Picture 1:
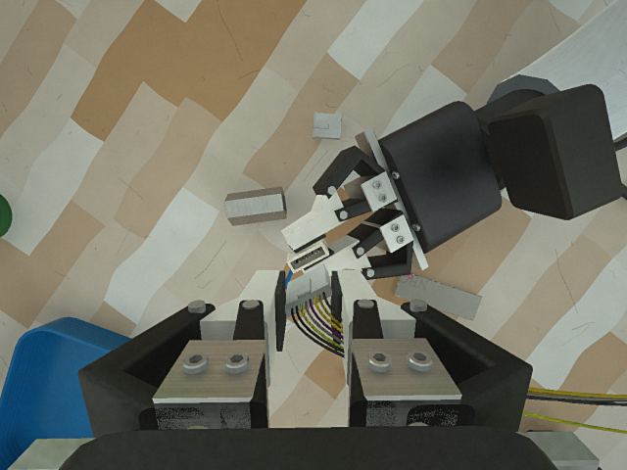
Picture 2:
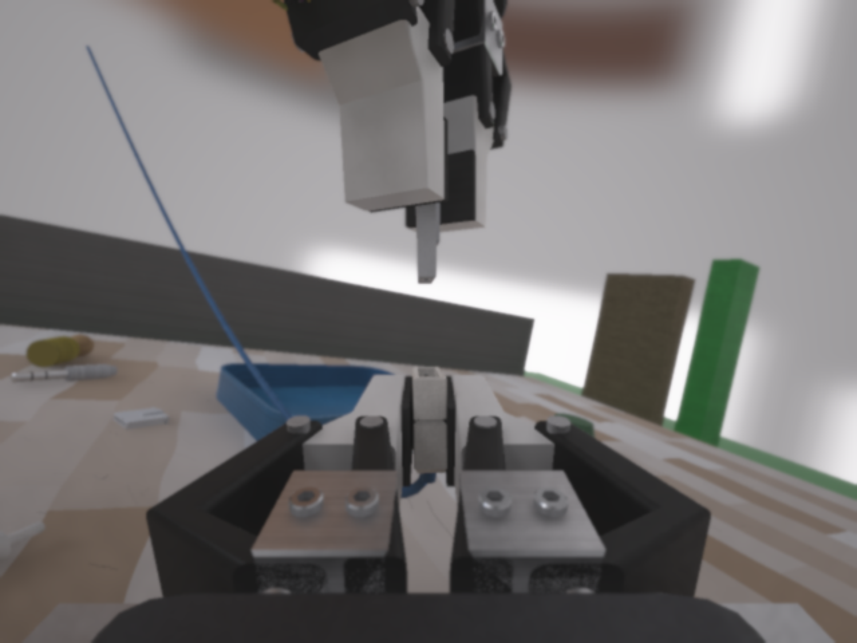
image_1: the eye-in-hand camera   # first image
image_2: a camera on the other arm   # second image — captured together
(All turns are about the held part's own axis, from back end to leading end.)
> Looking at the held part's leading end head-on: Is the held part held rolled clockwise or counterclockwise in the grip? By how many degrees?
clockwise, 28.9°
